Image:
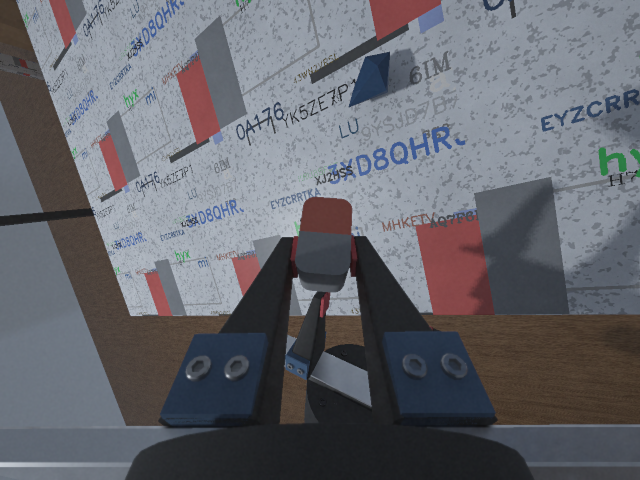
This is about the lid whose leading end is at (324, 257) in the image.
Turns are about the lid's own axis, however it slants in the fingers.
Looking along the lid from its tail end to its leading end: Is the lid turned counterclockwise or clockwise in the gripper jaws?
Clockwise
